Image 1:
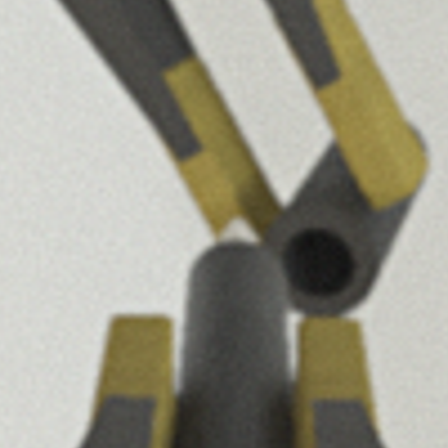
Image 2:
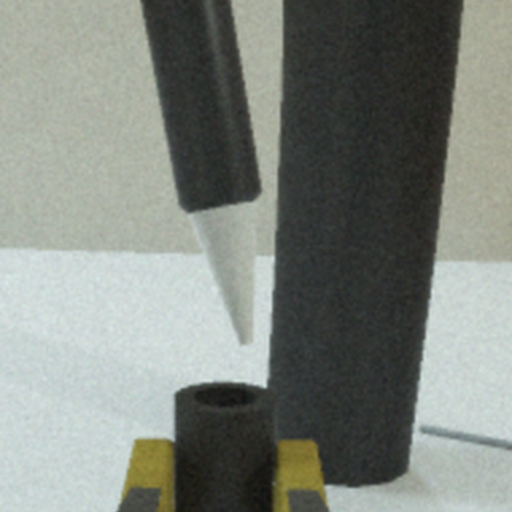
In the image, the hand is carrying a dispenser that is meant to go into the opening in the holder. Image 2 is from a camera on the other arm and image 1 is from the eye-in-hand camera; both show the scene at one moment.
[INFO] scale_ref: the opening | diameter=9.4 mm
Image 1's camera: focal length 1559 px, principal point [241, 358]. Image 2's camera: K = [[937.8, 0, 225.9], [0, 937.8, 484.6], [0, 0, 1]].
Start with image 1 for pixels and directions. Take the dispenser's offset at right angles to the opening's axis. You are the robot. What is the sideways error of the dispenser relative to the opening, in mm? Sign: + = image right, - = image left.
-7.7 mm
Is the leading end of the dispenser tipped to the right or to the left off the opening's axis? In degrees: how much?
14° left
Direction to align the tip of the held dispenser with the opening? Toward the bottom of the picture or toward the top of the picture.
Down
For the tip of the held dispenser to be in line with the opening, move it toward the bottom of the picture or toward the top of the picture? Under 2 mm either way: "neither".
Down
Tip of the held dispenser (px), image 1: [237, 226]
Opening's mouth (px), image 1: [318, 263]
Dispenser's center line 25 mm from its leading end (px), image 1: [236, 309]
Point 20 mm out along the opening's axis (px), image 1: [283, 324]
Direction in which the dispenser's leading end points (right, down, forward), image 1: [0.00, -0.42, 0.91]
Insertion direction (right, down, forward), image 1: [0.24, -0.40, 0.89]
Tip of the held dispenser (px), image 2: [246, 344]
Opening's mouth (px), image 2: [225, 396]
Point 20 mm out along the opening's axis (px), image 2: [227, 257]
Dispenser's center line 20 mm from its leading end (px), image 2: [218, 187]
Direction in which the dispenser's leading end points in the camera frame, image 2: [0.18, 0.95, 0.26]
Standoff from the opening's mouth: 10.6 mm
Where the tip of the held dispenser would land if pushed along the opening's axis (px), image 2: [244, 420]
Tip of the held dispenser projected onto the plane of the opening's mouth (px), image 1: [258, 198]
